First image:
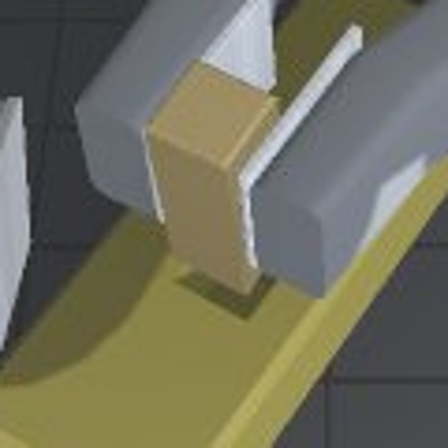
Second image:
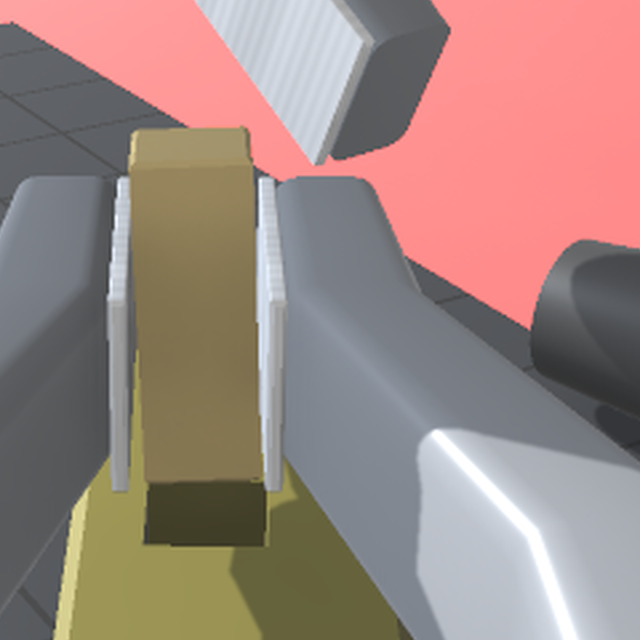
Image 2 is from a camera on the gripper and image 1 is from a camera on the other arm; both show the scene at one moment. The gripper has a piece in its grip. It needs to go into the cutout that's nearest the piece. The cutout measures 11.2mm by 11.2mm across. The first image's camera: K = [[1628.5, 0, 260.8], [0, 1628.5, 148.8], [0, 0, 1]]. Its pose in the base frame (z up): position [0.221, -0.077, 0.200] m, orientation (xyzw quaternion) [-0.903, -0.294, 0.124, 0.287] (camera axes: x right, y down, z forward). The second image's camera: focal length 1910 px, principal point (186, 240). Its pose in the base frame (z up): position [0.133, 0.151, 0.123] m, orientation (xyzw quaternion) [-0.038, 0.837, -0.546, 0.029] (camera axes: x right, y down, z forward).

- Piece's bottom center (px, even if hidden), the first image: (232, 245)
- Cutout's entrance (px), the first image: (234, 267)
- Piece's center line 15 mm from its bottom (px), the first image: (221, 182)
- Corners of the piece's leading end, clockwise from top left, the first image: (220, 200), (285, 232), (244, 292), (179, 258)
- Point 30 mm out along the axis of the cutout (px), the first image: (216, 121)
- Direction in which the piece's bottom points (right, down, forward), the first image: [0.06, 0.53, 0.85]
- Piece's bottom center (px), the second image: (203, 458)
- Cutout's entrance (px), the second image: (206, 512)
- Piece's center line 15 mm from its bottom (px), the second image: (197, 304)
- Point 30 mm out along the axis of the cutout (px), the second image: (205, 210)
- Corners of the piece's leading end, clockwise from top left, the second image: (152, 438), (253, 434), (256, 480), (150, 484)
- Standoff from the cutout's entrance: 5.6 mm
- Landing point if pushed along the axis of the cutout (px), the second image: (203, 511)
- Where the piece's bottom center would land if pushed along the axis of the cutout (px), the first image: (235, 270)
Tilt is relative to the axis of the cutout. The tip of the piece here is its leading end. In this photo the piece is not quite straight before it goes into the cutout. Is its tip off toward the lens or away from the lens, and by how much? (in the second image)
Toward the lens, 4°
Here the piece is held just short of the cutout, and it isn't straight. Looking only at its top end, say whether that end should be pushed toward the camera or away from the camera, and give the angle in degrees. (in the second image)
Toward the camera, 4°
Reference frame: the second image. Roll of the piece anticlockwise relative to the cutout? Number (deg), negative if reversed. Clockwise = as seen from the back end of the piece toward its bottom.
1
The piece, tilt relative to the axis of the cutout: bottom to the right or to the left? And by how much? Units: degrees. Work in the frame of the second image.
2 degrees right
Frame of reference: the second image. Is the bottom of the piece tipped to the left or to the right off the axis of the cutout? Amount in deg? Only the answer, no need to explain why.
2 degrees right
